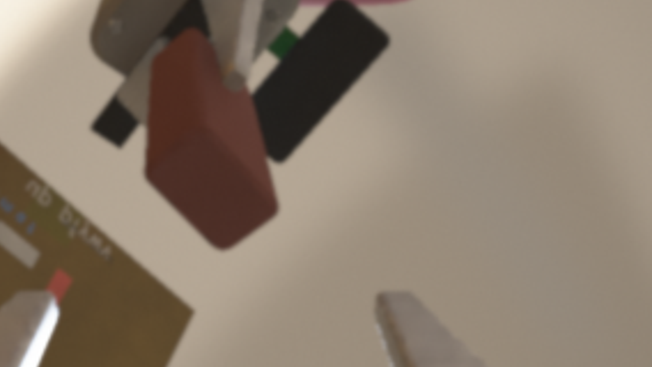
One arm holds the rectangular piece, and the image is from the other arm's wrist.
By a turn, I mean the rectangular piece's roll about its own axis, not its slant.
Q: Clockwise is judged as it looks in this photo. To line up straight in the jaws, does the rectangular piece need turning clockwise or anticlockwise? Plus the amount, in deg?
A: 13° anticlockwise
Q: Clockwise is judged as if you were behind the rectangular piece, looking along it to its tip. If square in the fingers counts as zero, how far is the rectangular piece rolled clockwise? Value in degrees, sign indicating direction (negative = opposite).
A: -13
